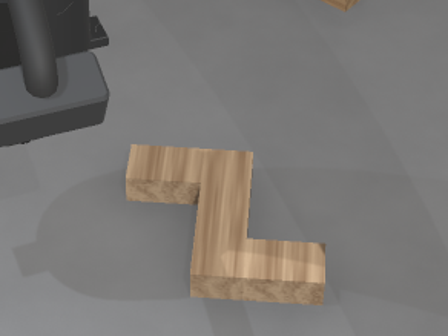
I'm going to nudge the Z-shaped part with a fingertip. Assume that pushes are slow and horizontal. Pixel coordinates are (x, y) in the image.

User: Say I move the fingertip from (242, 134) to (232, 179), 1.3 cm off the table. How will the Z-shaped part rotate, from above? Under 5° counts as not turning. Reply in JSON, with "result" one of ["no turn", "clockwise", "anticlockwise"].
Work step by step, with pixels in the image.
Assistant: In the image, it goes mostly down.
The center of mass is at (222, 221). Projected to the push's height, it's at (222, 216).
The push's line passes through the center of mass.
Pushing down, through the center of mass, slides it with almost no turn.
Answer: {"result": "no turn"}
